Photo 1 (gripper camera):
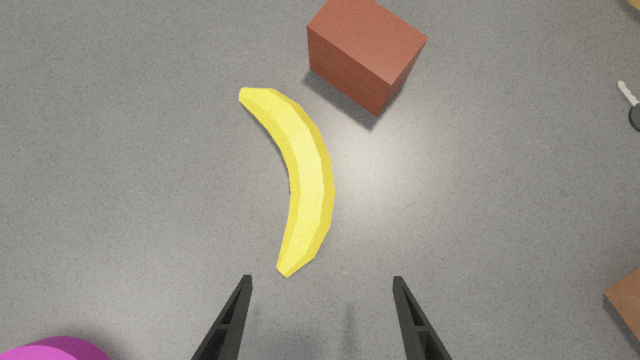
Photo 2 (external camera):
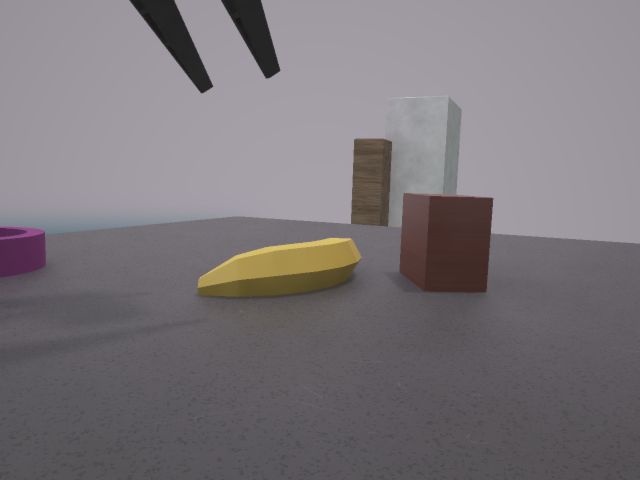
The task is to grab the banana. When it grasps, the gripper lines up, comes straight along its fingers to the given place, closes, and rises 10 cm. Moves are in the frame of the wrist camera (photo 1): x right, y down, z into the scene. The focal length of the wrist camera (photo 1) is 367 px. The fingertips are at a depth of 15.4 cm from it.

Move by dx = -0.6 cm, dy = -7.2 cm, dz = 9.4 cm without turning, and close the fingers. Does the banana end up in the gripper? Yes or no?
No

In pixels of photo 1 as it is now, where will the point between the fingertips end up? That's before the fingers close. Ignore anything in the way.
(311, 136)

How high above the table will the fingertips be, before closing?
3.4 cm

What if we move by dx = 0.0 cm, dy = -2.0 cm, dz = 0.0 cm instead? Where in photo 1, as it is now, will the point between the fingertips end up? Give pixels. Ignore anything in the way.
(322, 234)

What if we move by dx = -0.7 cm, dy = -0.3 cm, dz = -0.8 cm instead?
(305, 280)

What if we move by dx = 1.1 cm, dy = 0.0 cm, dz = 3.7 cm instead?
(342, 262)

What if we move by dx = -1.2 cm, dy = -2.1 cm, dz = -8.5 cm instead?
(264, 293)
